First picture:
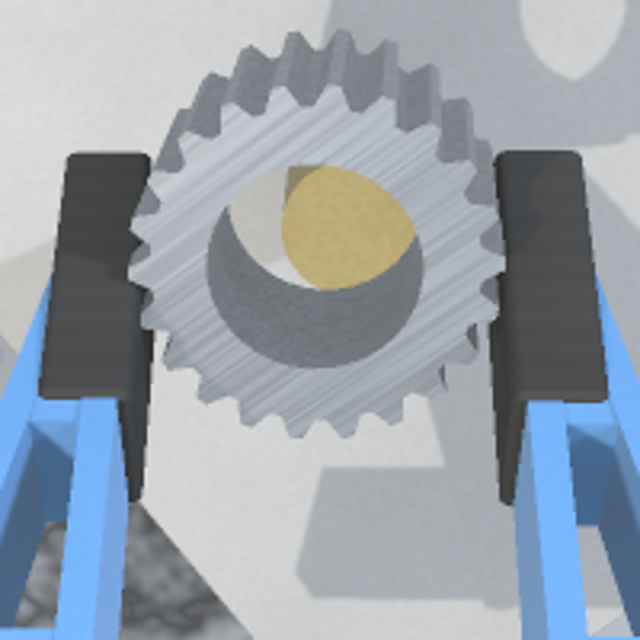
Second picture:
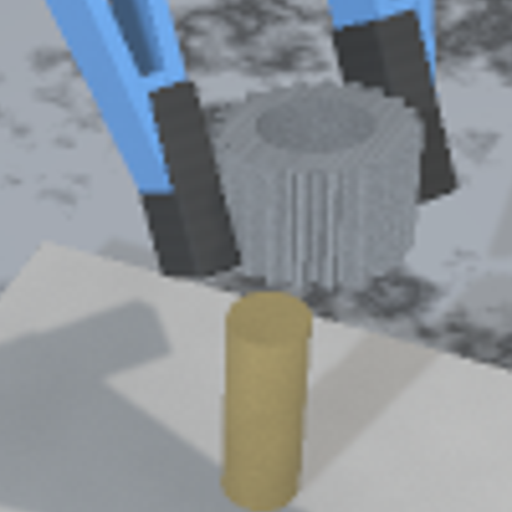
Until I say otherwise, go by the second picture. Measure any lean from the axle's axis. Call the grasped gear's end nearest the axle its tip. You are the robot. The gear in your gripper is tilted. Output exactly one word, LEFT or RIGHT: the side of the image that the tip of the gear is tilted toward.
RIGHT
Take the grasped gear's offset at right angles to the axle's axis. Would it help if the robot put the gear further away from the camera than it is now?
Yes
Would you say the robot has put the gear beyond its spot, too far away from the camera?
No
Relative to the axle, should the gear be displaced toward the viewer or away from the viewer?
Away from the viewer
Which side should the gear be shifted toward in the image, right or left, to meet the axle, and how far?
Left, 5.1 mm
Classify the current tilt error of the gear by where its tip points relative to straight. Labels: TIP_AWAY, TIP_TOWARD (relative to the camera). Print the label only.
TIP_TOWARD
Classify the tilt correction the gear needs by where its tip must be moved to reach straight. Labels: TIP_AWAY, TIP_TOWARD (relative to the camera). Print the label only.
TIP_AWAY
